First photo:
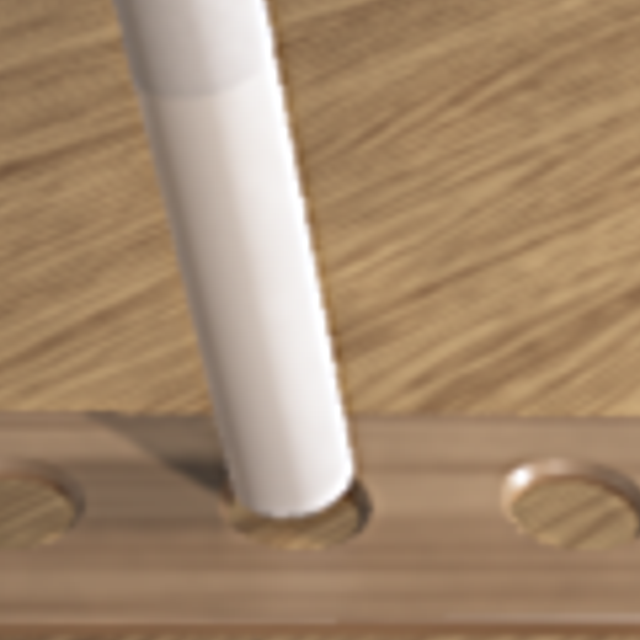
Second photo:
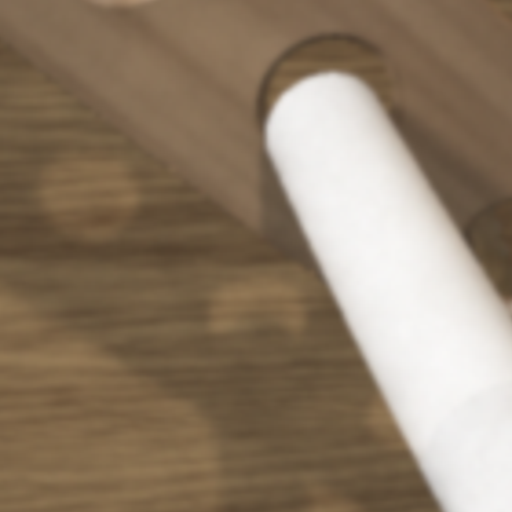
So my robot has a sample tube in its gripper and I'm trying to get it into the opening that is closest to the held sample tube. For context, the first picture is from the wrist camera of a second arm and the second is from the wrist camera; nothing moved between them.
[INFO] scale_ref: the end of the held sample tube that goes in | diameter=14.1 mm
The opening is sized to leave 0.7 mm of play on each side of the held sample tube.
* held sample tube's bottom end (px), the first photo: [293, 481]
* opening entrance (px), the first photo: [295, 502]
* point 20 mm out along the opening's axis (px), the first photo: [304, 357]
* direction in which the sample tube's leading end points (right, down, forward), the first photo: [0.16, 0.70, 0.70]
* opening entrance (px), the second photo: [330, 105]
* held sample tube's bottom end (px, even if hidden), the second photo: [321, 123]
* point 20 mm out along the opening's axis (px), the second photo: [342, 185]
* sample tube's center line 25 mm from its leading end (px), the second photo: [385, 243]
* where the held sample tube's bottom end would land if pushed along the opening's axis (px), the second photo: [321, 117]
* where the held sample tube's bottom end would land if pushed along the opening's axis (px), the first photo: [292, 492]
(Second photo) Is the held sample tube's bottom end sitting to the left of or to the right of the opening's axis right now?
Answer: left
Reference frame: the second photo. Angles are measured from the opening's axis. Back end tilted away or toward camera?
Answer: away
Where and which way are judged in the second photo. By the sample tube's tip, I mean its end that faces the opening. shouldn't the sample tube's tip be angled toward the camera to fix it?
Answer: no
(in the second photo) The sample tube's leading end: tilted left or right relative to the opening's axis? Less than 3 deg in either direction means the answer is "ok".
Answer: left
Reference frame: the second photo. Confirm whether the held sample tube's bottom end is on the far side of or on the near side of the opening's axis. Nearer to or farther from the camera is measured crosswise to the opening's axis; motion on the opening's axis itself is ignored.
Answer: far side
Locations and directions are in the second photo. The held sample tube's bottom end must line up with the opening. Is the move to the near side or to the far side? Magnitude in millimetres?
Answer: near side, 1.4 mm
